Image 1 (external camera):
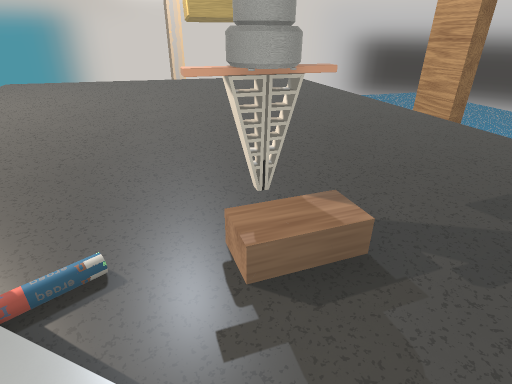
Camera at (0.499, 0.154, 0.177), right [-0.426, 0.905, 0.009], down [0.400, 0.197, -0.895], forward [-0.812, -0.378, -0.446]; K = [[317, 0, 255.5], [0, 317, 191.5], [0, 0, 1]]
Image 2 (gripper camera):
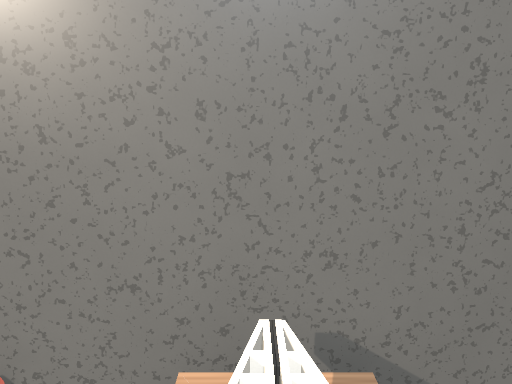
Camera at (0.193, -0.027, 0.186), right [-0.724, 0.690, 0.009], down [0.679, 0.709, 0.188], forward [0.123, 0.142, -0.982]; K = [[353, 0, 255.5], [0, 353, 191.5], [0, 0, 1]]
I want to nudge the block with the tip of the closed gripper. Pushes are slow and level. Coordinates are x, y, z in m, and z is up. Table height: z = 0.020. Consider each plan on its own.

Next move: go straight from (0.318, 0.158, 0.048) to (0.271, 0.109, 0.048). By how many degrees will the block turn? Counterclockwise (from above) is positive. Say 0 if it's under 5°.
29

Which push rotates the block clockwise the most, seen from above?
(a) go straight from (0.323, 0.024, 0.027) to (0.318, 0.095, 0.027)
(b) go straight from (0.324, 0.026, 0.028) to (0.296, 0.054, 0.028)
(b)

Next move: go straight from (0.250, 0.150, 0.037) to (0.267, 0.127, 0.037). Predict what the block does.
It slides along with almost no turn.

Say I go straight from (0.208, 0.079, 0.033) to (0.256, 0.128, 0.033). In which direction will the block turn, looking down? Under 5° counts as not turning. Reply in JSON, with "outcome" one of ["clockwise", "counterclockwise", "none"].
{"outcome": "clockwise"}

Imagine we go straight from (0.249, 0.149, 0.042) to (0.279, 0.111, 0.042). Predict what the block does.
It slides along with almost no turn.

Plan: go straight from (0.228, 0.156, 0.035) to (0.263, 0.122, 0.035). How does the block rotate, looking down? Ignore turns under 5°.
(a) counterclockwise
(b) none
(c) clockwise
b

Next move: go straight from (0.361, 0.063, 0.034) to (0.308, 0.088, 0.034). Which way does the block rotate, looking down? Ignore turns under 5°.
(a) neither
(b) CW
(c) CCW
a

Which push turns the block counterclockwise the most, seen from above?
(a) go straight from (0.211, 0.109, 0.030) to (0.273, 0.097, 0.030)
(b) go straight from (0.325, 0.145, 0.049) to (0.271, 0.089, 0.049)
(b)

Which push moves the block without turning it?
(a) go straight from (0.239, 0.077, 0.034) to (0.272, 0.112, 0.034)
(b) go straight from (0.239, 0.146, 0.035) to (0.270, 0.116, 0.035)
(b)

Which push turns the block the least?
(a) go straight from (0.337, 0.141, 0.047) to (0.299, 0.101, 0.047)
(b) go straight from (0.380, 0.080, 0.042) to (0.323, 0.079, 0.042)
(a)
